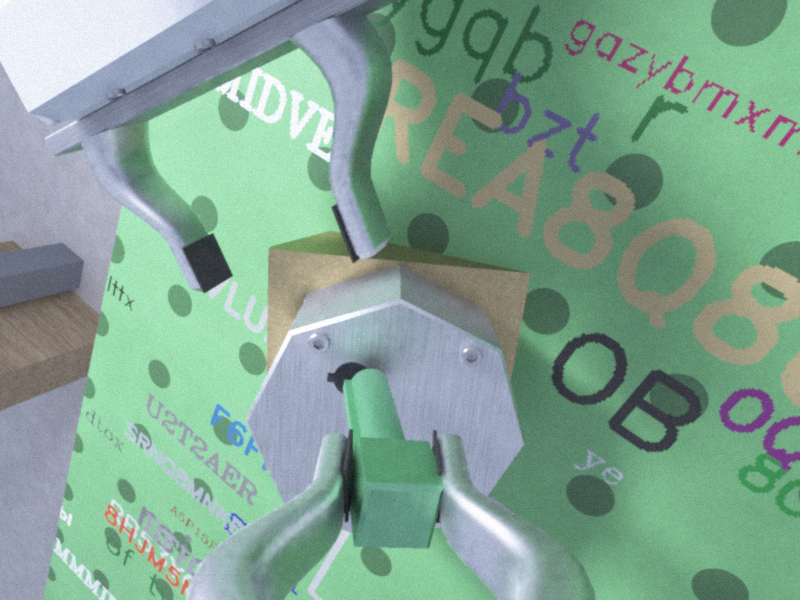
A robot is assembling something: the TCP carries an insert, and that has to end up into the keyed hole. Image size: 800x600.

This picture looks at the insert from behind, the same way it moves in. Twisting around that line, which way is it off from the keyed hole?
Clockwise.

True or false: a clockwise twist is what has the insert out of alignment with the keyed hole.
True

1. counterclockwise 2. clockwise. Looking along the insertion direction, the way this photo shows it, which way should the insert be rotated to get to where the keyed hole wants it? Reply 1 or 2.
1

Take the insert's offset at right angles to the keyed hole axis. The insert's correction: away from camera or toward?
Away from the camera.

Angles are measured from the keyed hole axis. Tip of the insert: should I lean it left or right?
Right.

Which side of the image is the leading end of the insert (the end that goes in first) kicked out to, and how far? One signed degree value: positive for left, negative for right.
9°

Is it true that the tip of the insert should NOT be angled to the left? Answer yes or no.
yes

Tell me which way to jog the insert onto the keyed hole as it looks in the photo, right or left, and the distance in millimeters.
Left, 5 millimeters

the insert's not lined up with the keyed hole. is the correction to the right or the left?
to the left
